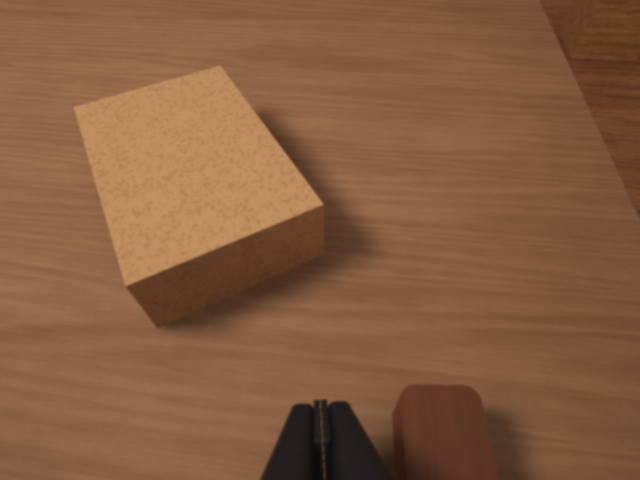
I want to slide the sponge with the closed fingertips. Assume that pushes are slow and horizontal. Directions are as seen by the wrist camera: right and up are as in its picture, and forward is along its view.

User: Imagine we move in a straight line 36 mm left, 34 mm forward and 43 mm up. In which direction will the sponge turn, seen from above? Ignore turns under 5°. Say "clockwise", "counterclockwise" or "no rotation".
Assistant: no rotation

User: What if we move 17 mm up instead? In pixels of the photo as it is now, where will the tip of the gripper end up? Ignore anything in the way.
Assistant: (321, 356)

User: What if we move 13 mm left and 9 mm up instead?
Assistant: (267, 390)

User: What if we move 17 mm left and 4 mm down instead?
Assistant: (248, 443)
